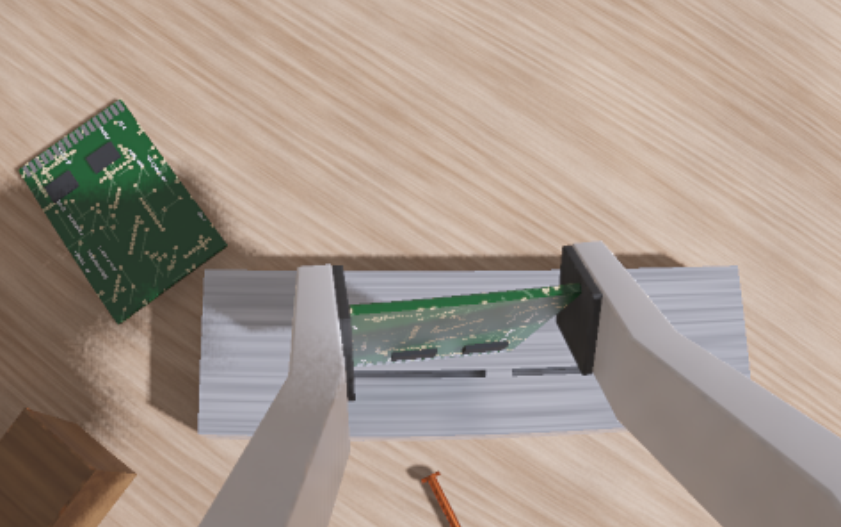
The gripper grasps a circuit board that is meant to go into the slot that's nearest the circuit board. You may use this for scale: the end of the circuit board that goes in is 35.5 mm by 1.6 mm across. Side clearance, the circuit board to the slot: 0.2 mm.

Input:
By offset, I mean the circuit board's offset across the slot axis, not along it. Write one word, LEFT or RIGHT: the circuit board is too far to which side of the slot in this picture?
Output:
RIGHT

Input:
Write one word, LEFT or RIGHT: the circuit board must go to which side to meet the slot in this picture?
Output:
LEFT

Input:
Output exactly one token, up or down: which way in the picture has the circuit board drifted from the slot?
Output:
up

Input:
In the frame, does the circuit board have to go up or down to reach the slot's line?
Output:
It has to go down in the frame.

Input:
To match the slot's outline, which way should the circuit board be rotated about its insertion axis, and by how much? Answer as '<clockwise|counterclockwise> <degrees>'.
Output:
clockwise 5

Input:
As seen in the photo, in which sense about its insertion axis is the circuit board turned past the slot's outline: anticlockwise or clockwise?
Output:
anticlockwise
